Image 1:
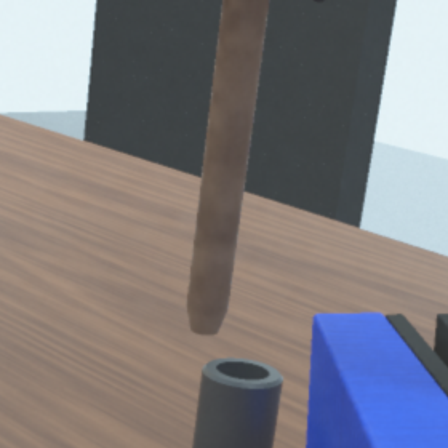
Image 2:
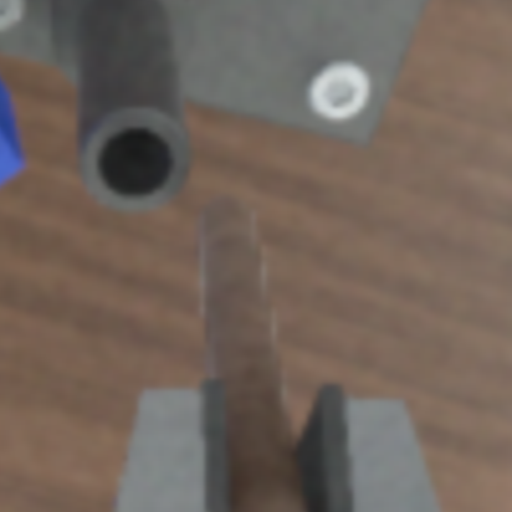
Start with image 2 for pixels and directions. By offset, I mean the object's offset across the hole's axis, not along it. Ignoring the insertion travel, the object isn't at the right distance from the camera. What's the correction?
Bring it closer to the camera.
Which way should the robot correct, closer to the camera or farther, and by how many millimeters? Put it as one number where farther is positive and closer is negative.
-4.4 mm
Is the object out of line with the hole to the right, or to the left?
right
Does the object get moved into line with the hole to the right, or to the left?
left
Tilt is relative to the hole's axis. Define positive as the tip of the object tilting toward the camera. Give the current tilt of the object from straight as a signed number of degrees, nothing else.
-3.9
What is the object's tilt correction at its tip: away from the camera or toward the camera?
The tip needs 3.9° toward the camera.
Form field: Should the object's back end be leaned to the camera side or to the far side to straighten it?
The back end should be leaned 3.9° to the far side.
